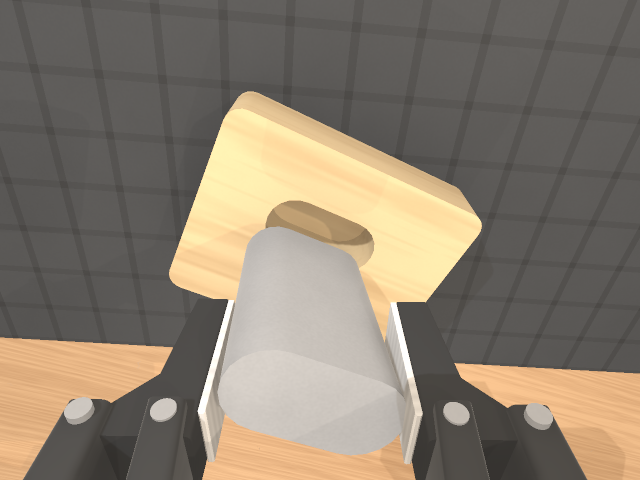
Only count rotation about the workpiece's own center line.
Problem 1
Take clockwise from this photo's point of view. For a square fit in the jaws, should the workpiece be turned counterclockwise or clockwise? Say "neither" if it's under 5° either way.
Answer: counterclockwise
